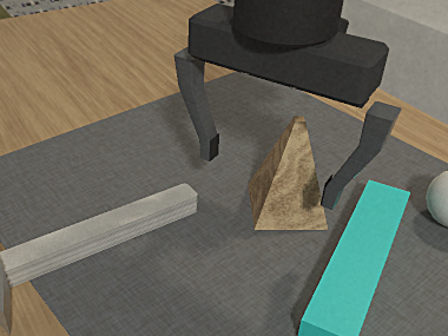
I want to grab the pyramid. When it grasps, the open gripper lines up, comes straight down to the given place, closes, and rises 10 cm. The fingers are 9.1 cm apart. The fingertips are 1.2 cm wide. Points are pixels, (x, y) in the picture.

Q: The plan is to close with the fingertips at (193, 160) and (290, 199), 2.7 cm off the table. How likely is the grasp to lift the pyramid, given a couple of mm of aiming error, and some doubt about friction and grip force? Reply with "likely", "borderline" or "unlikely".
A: unlikely
